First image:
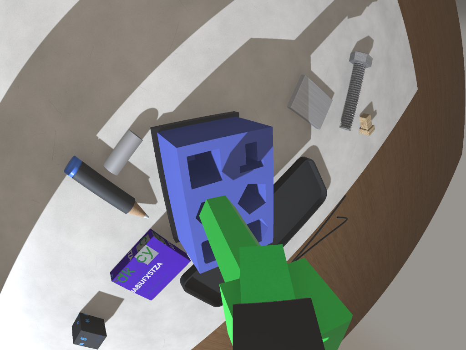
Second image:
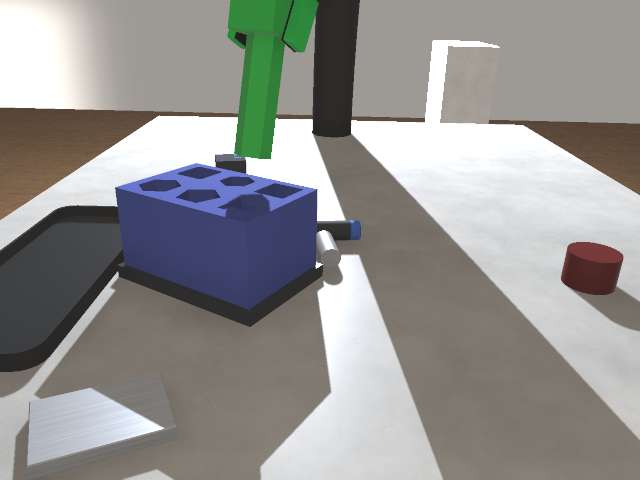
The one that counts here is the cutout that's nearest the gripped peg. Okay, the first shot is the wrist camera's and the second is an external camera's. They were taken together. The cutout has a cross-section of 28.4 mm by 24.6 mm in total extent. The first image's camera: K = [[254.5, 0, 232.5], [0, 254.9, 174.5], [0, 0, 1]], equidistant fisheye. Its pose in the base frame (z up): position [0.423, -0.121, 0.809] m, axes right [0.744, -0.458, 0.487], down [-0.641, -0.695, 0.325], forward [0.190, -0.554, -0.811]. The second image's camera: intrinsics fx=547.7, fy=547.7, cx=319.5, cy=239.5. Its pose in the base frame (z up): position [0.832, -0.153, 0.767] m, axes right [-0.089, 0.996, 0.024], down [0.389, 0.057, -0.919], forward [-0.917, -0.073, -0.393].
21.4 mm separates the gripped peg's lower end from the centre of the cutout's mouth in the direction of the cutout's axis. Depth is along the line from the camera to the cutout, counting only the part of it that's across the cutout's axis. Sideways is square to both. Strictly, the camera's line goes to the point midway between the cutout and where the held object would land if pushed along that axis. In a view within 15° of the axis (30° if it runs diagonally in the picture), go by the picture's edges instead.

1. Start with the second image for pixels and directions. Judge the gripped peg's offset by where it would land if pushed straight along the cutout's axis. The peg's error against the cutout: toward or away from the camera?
Toward
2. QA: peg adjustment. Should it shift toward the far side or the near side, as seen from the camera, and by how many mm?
Far side, 6 mm
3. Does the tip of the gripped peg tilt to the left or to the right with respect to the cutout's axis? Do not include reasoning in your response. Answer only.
Left
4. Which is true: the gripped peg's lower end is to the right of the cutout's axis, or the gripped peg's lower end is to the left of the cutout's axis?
Right
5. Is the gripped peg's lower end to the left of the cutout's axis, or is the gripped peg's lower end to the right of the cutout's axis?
Right
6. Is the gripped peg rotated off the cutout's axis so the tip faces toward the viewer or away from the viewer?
Toward
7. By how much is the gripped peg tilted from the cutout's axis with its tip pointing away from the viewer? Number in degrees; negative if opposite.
-9
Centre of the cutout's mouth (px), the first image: [211, 212]
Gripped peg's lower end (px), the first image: [217, 211]
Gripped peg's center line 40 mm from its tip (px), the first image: [233, 243]
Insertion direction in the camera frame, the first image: [-0.49, -0.33, 0.81]
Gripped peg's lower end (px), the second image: [252, 156]
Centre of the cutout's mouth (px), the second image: [237, 181]
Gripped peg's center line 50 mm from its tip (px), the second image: [260, 88]
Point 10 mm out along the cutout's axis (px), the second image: [236, 168]
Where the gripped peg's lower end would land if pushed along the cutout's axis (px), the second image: [253, 183]
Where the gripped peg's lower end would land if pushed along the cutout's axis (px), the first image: [206, 200]
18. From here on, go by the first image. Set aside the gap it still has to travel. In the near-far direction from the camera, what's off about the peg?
It's too near the camera.
